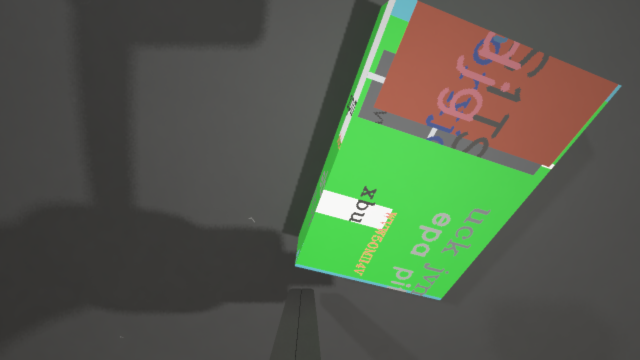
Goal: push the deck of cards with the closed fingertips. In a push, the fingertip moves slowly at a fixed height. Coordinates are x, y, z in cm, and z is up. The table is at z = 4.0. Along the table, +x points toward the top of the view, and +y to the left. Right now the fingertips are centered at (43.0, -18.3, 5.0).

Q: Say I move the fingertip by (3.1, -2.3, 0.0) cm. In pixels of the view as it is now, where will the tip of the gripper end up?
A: (357, 241)

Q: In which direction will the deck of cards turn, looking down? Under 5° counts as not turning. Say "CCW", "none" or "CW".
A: none

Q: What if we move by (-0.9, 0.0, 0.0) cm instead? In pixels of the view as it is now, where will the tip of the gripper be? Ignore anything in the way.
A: (302, 306)

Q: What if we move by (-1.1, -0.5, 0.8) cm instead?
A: (312, 326)
